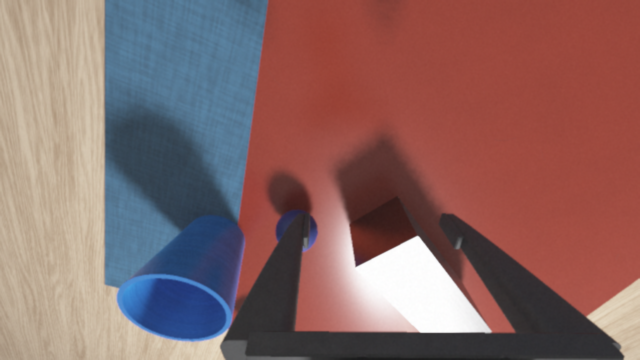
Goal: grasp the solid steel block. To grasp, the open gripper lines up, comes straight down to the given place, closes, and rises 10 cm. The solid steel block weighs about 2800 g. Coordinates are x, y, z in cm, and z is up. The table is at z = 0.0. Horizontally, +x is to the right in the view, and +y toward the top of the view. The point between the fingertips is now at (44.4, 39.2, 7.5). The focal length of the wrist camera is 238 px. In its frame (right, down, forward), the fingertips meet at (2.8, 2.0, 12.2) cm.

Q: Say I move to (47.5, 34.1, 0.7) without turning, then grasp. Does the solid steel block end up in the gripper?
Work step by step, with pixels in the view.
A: Open fingertips: (351, 216) and (427, 217)
Their height above the table: 0.7 cm
Way in: clear.
The fingers overlap it by 4.3 cm from their tips.
They meet a corner or a slope.
That's too steep for friction to hold.
Answer: No

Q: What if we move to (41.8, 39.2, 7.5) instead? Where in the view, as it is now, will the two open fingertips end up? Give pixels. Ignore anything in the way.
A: (259, 217) and (388, 218)

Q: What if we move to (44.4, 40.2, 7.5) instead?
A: (309, 203) and (444, 203)
